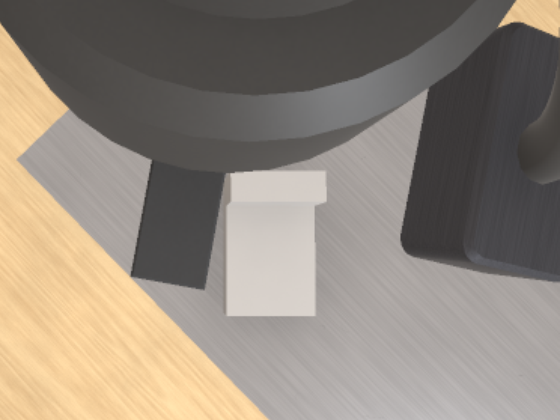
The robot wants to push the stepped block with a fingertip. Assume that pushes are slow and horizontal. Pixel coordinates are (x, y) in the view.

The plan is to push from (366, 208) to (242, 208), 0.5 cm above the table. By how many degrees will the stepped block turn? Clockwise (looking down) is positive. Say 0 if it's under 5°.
-41
